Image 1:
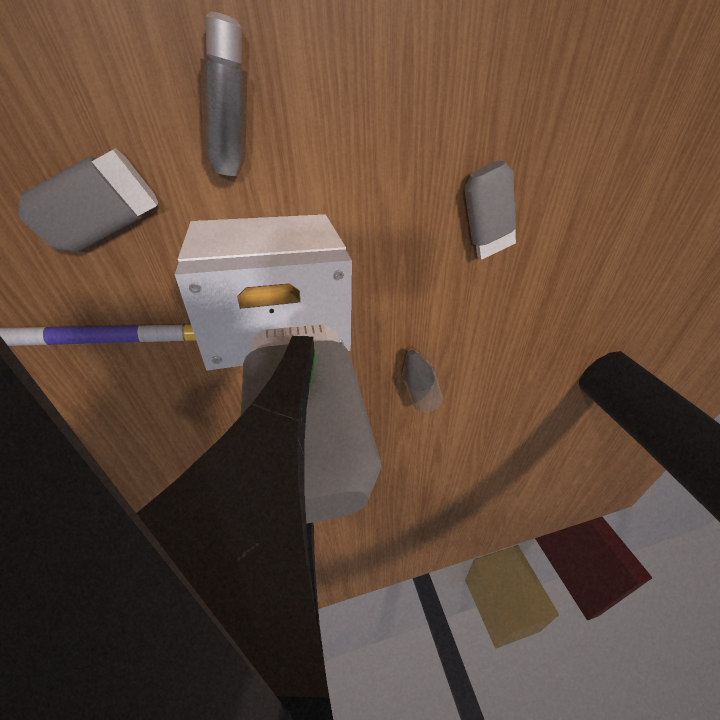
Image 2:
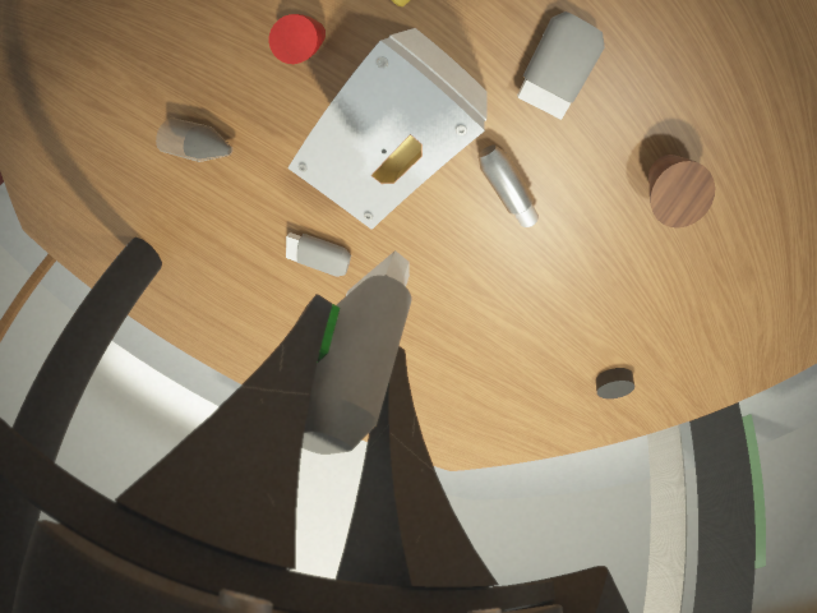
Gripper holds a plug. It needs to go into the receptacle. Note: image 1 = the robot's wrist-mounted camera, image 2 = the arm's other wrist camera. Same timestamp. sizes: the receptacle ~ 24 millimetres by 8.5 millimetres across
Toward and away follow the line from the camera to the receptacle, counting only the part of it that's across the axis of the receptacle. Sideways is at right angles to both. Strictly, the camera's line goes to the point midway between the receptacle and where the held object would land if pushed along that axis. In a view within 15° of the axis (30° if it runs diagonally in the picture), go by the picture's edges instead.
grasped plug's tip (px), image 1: [294, 338]
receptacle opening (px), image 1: [269, 295]
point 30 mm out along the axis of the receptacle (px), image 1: [274, 337]
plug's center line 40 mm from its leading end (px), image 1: [310, 462]
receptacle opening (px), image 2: [398, 163]
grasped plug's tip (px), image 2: [380, 279]
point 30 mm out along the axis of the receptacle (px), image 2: [376, 206]
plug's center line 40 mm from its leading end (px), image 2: [333, 404]
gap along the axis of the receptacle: 49 mm
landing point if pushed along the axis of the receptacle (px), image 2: [412, 191]
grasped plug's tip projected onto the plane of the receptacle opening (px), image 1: [280, 266]
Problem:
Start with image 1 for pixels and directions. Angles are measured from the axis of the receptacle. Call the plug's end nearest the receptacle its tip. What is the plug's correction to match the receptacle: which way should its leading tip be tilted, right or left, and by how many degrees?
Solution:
Left, 3 degrees
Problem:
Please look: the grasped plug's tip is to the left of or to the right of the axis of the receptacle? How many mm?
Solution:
right, 6 mm
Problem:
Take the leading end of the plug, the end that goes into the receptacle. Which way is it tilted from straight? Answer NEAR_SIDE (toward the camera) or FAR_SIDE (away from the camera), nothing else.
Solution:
NEAR_SIDE
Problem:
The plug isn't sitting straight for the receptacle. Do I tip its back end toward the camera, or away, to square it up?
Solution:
Toward
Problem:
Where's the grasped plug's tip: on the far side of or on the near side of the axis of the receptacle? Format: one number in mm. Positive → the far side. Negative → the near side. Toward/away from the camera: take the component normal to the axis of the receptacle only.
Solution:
-12
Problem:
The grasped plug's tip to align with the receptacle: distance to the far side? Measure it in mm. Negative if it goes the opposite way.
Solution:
12
